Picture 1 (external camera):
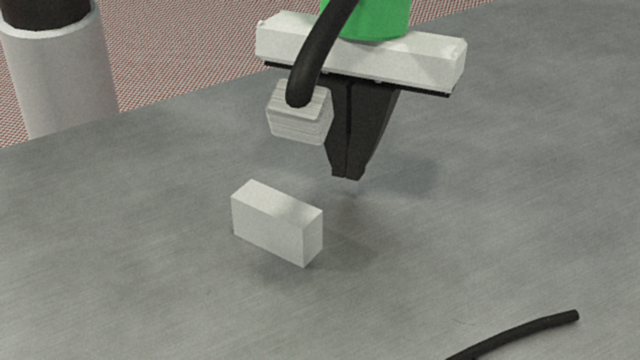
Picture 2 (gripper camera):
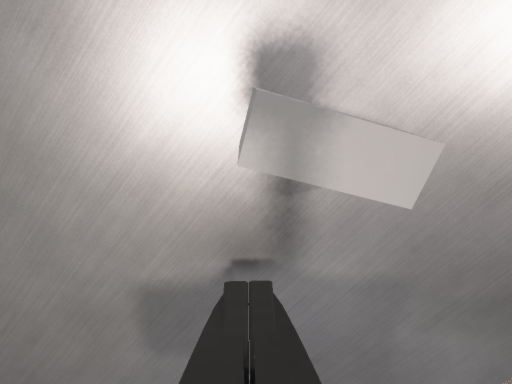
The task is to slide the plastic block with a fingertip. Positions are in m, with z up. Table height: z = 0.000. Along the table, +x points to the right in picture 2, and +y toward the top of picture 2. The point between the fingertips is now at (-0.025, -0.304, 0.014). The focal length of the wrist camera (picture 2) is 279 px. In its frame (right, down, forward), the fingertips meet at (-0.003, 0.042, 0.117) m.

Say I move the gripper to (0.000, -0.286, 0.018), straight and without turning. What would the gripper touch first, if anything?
Nothing

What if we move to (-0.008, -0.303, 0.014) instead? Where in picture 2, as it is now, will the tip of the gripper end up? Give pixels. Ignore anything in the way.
(288, 288)
